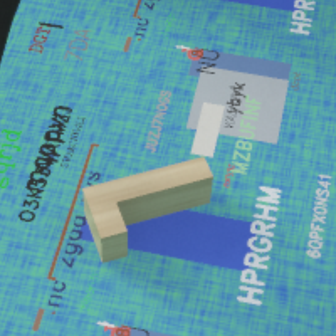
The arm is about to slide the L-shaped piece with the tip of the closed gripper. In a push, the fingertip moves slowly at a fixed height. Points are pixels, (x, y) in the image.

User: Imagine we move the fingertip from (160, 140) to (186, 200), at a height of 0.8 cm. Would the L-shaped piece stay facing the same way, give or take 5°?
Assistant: No.
